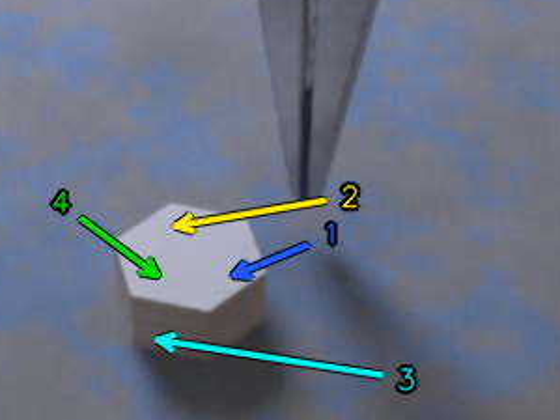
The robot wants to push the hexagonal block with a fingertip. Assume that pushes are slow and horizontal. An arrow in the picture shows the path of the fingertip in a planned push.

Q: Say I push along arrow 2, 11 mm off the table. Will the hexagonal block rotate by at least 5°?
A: Yes
